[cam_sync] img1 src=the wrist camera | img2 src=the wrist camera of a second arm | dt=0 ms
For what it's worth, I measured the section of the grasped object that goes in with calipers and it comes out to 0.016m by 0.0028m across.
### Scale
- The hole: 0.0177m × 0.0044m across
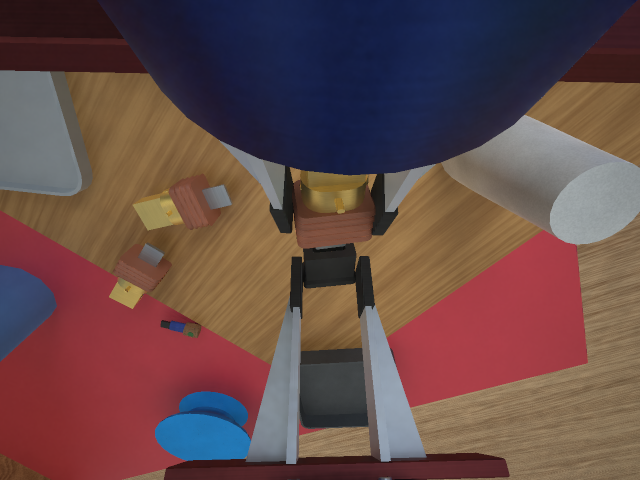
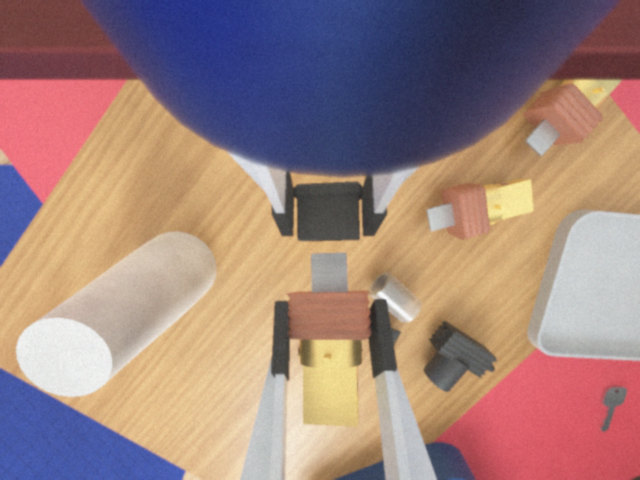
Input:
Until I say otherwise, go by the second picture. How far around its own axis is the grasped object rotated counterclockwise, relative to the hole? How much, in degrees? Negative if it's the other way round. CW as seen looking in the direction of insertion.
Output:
2
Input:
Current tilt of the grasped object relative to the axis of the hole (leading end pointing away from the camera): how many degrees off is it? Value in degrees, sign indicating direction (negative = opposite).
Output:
4
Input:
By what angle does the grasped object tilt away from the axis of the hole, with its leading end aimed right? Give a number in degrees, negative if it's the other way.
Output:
0
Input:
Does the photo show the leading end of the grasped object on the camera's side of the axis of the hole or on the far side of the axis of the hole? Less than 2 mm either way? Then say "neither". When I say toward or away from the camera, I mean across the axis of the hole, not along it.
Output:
camera's side
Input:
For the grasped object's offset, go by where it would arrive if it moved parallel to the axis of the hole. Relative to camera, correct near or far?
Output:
Far
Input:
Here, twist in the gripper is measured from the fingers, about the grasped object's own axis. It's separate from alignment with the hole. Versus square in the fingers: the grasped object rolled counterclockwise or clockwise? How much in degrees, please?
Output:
counterclockwise, 11 degrees
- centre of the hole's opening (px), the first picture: [329, 248]
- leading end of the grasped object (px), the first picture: [330, 245]
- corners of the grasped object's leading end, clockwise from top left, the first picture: [315, 245], [344, 242], [345, 246], [316, 249]
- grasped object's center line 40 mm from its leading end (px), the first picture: [333, 186]
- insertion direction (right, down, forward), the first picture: [0.00, 0.68, 0.73]
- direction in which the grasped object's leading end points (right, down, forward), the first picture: [-0.01, 0.62, 0.78]
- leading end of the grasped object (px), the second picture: [329, 253]
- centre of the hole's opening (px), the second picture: [329, 240]
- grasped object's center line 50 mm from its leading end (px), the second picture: [331, 369]
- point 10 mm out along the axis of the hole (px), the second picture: [329, 261]
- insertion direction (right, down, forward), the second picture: [-0.02, -1.00, 0.05]
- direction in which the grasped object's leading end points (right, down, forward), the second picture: [-0.02, -0.99, 0.13]
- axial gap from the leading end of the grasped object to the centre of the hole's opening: 6.1 mm
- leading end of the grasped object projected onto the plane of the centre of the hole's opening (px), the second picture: [328, 239]
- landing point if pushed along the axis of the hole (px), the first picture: [330, 253]
